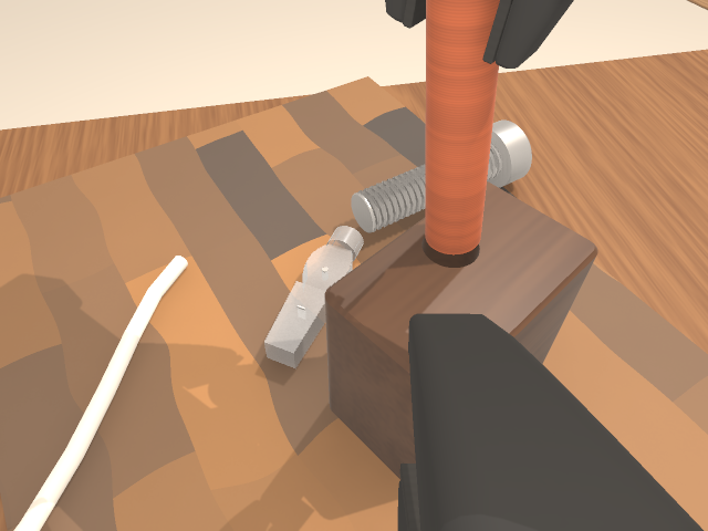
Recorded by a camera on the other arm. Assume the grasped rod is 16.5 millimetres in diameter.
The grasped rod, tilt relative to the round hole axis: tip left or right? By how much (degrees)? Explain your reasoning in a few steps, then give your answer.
Tip at (452, 234)
50 mm back along its center line: (461, 83)
If it were straight, that would be at (483, 85)
The difference has a component of 22.5 px left
At about 4.32 px/mm, that's 22.5 / 4.32 = 5.2 mm
Its rear end leans asin(5.2 / 50) = 6° that way, so its tip points right
=> right, 6°
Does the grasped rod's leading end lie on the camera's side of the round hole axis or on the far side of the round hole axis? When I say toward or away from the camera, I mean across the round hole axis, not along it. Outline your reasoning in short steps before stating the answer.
Tip at (452, 234), round hole at (450, 246)
Gap along the axis ≈ 2.7 mm
Pushed straight in, it lands at (451, 241)
Its miss has a component of 5.3 px away from the camera
Scale that way ≈ 2.37 px/mm
Offset = 5.3 / 2.37 = 2.2 mm
=> far side
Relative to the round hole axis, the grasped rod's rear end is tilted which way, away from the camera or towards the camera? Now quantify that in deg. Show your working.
If it were straight, the grasped rod would be seen about 45° from end-on
It's seen about 46° from end-on
Its rear end leans 46 - 45 = 1° away from the camera, so its tip points towards the camera
=> away, 1°
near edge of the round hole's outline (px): (446, 267)
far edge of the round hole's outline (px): (454, 226)
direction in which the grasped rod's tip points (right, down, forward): [0.10, 0.69, 0.72]
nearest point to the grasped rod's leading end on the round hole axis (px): (452, 240)
